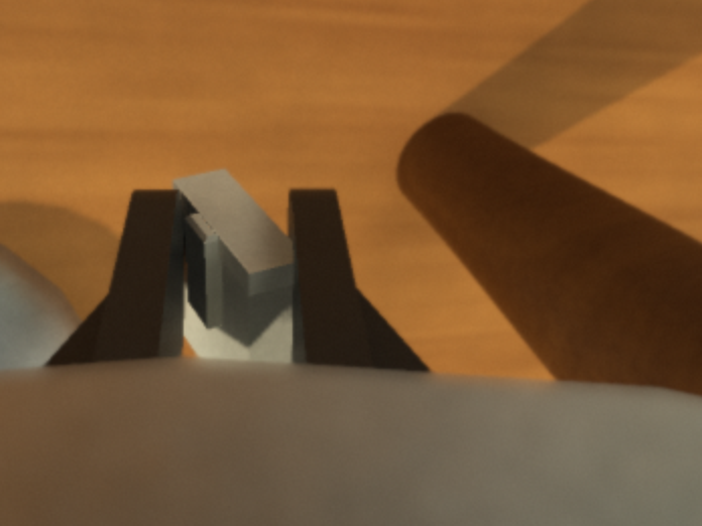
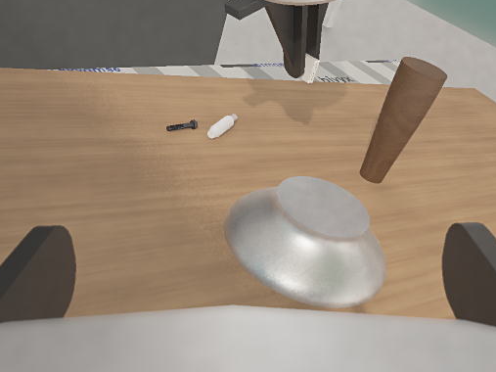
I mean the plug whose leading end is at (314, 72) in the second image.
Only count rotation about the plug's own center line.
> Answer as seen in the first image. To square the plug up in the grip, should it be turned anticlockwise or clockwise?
Clockwise
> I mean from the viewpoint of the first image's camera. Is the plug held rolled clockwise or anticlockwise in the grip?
Anticlockwise
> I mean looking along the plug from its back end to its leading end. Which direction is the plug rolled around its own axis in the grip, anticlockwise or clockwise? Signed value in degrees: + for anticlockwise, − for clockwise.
24
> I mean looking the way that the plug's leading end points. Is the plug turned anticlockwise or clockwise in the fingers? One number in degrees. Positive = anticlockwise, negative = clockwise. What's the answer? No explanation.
24
